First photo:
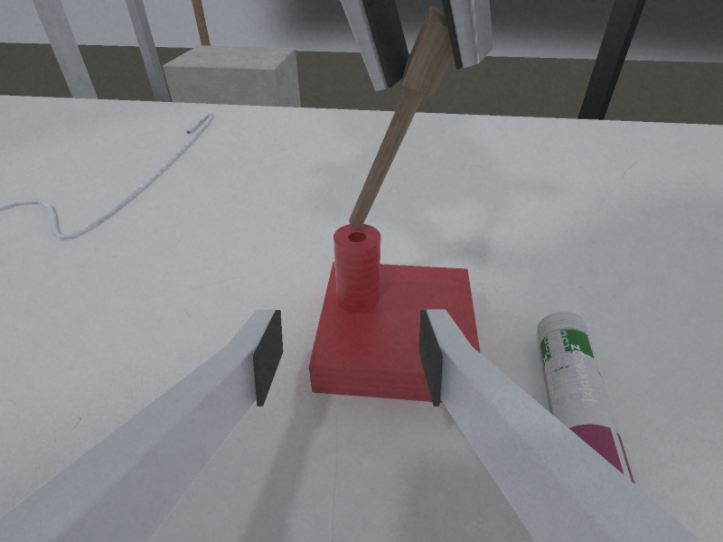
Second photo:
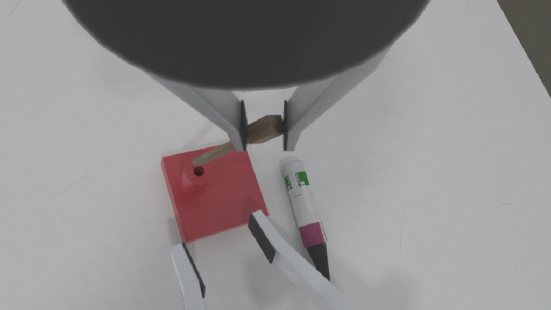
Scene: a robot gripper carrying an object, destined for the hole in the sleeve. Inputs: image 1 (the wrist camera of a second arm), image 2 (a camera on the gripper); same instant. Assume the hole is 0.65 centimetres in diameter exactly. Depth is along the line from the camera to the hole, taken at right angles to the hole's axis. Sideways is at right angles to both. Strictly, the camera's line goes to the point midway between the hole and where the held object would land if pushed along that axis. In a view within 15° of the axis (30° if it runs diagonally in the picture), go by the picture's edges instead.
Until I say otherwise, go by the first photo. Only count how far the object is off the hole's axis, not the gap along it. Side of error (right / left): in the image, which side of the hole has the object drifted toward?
Left
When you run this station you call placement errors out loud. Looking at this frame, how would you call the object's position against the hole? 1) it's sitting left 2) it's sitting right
1
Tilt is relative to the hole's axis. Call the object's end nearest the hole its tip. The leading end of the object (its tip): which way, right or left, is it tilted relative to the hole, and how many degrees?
Left, 19°
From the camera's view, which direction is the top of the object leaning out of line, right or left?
Right
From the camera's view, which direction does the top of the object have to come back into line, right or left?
Left
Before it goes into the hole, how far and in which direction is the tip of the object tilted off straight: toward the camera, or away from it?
11° away from the camera
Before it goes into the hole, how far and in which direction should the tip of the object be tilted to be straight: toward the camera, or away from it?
11° toward the camera
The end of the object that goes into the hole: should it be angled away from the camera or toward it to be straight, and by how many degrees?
Toward the camera, 11°
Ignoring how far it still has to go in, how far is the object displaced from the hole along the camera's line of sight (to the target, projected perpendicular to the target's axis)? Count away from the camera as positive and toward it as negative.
+5 mm
